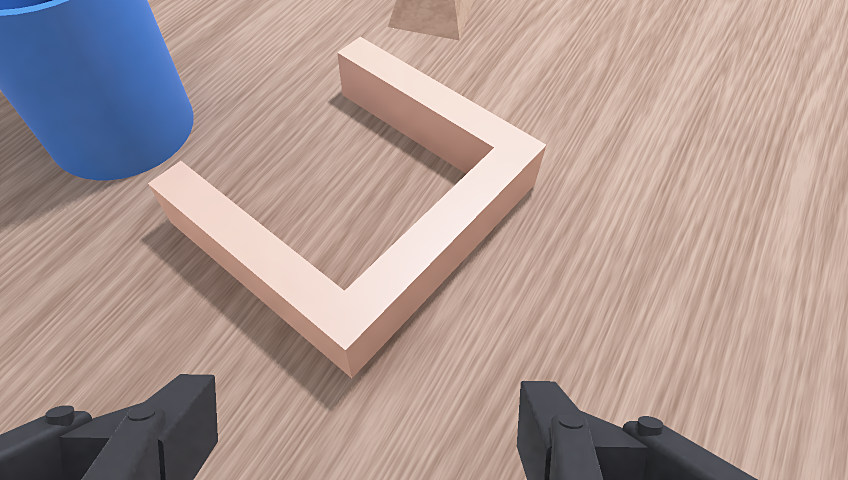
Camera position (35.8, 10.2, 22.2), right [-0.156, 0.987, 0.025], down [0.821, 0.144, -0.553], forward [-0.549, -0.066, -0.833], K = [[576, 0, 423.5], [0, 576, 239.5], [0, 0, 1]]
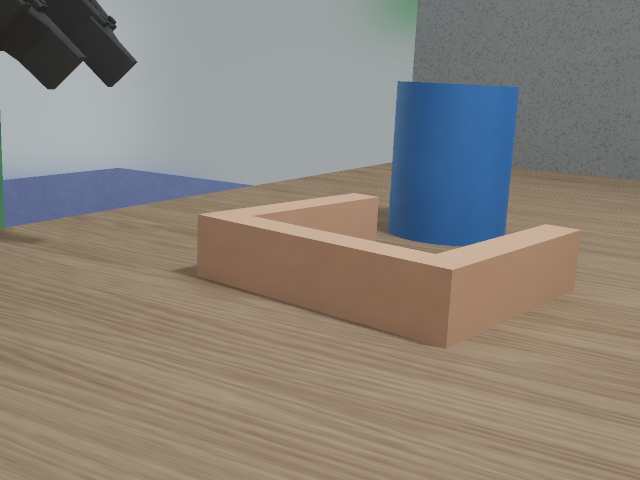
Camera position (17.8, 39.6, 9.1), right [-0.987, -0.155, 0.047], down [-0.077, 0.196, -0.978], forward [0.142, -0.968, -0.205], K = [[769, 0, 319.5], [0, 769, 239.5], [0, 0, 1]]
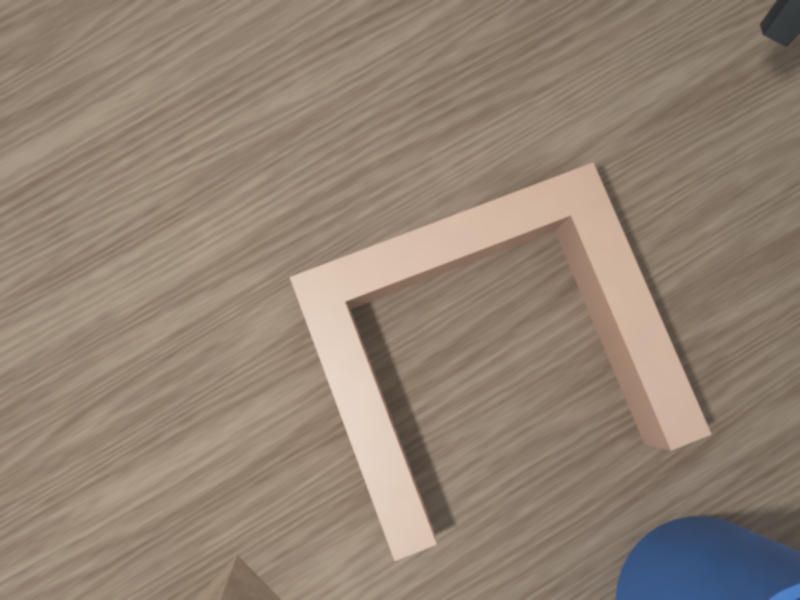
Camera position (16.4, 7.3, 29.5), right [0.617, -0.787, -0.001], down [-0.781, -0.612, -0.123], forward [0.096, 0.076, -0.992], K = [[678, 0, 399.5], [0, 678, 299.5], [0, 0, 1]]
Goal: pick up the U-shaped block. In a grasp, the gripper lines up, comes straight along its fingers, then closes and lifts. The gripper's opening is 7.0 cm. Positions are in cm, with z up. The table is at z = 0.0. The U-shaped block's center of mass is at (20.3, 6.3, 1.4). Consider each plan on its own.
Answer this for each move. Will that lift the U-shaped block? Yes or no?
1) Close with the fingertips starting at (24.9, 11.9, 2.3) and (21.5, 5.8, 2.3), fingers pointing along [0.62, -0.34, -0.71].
Yes
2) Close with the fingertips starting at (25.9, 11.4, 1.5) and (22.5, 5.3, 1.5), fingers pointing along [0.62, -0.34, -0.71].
Yes
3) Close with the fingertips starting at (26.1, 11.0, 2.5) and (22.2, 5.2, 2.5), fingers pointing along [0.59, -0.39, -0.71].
Yes
